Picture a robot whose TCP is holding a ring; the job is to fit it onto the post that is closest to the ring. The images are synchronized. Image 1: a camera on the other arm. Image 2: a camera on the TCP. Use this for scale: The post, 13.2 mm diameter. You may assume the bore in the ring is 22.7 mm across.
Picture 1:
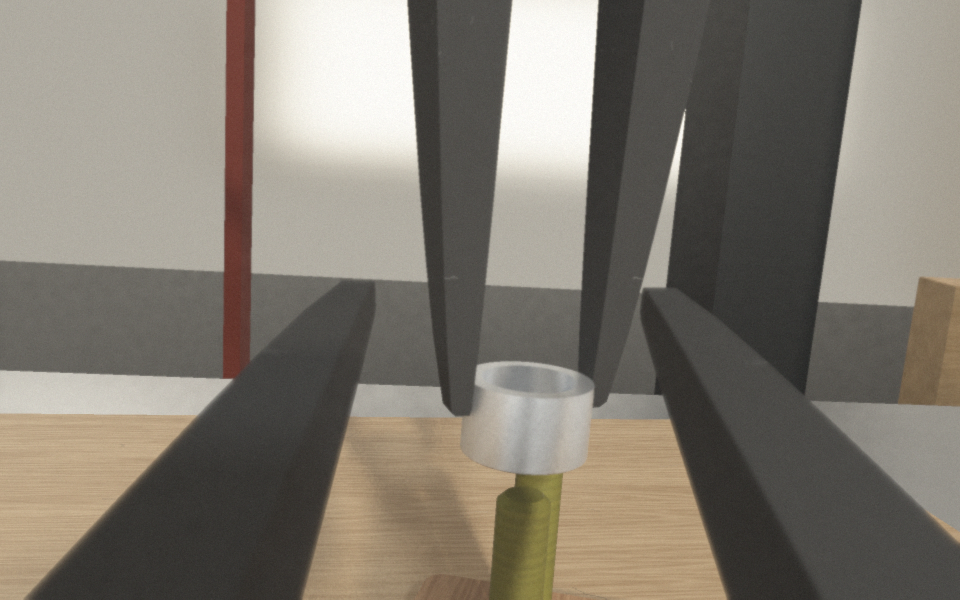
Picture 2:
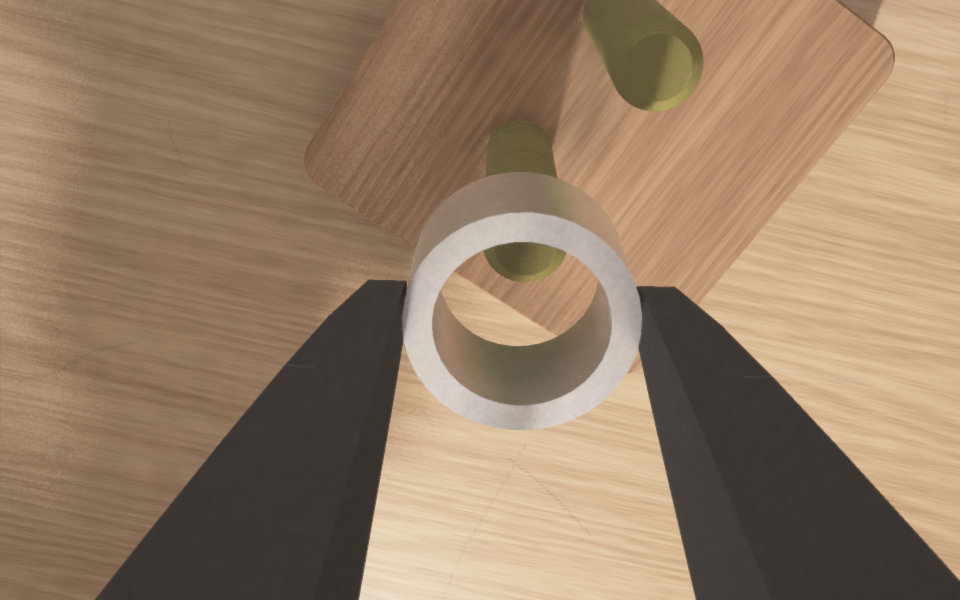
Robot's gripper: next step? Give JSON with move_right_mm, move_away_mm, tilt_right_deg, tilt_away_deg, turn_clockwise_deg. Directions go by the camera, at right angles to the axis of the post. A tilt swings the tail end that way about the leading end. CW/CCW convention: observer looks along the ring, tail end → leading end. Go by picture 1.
{"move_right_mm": 1.1, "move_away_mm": 0.5, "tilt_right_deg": 0, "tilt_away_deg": 0, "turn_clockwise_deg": 0}
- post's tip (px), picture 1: [524, 494]
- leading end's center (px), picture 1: [523, 450]
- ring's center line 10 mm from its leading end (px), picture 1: [526, 410]
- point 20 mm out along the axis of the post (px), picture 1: [530, 414]
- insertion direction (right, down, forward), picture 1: [-0.07, 0.98, 0.19]
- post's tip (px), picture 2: [525, 246]
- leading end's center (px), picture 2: [518, 274]
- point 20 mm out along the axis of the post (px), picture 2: [528, 298]
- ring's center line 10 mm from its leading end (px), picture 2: [520, 302]
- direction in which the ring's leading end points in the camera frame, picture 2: [0.01, -0.40, 0.92]
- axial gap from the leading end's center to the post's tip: 11.2 mm
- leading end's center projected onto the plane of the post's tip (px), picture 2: [517, 246]
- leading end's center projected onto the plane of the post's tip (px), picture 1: [519, 494]
